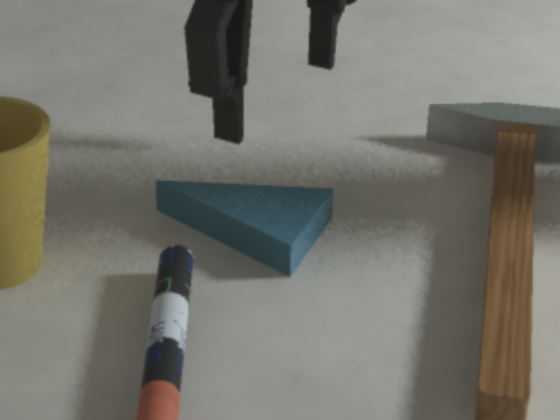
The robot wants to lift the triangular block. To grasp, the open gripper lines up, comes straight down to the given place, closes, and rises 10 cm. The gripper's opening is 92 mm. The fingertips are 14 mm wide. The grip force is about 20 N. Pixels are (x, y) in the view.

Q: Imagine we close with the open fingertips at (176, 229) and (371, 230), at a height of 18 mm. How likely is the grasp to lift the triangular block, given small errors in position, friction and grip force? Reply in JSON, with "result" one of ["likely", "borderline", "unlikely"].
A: {"result": "borderline"}
